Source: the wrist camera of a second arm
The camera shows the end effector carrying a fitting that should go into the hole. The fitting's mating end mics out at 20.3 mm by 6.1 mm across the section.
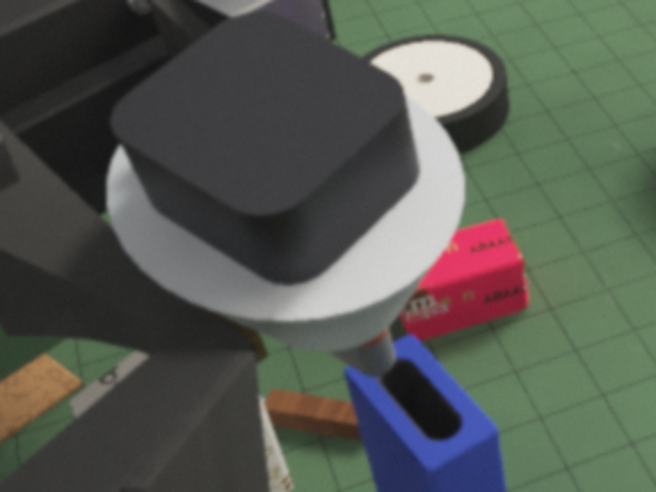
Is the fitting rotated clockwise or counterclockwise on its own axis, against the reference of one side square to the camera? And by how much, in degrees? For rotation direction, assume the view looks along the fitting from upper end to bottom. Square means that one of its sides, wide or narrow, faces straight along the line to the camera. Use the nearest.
Counterclockwise, 32.0°
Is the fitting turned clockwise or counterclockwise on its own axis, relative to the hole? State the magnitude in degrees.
Counterclockwise, 17.3°
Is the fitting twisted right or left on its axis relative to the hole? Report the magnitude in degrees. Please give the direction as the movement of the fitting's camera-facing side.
Right, 17.3°
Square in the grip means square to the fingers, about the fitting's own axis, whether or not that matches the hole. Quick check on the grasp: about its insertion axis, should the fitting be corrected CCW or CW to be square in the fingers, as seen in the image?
CW
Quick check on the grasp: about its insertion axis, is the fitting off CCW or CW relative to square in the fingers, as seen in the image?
CCW
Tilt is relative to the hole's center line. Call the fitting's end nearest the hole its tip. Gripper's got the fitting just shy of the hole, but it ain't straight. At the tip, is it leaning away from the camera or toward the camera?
Away
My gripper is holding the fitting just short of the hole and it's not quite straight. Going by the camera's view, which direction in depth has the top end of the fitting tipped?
Toward the camera
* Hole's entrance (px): (418, 398)
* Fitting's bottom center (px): (342, 340)
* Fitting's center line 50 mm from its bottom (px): (261, 112)
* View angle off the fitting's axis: 35.7°
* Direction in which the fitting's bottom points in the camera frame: [0.00, 0.58, 0.81]
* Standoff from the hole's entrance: 15.9 mm
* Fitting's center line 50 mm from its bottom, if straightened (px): (268, 68)
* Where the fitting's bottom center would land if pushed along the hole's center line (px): (360, 405)
